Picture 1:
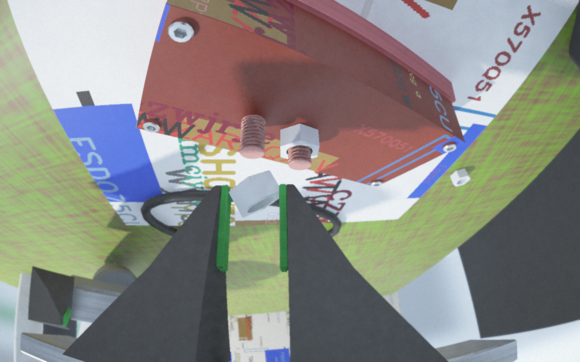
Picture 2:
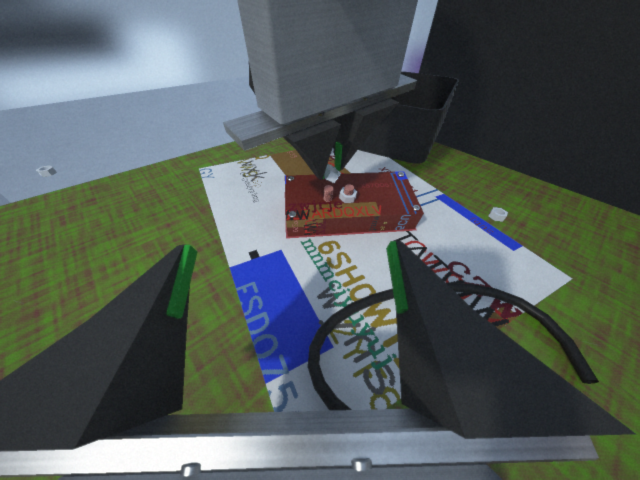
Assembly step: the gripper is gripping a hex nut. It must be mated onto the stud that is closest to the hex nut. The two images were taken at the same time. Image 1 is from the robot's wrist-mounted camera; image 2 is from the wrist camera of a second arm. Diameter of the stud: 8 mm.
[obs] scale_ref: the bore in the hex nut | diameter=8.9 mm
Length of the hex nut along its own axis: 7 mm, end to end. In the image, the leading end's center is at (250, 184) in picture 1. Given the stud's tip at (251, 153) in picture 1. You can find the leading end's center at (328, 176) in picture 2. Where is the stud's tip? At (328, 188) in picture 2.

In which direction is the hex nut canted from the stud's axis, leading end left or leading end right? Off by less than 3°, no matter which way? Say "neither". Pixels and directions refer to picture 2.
left

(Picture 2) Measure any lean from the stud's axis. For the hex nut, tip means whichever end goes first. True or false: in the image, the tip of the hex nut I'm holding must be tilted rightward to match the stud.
True

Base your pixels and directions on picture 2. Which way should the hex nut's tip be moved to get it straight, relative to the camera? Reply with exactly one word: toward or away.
away

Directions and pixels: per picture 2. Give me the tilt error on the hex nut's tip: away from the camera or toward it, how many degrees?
Toward the camera, 16°

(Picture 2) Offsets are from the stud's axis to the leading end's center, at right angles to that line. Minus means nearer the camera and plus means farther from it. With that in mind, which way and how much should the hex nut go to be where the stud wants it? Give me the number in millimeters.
-1.0 mm
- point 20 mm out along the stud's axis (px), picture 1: (249, 217)
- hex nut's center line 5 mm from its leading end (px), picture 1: (258, 199)
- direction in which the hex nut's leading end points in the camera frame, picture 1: [-0.50, -0.83, 0.24]
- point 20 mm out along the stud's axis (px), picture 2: (330, 168)
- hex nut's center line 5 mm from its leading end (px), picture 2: (332, 171)
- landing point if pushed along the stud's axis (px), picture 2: (327, 187)
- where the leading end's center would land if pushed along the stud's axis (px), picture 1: (251, 151)

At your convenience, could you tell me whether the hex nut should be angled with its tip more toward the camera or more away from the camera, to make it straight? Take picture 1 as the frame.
Away

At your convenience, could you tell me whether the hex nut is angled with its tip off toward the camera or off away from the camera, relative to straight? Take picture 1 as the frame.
Toward
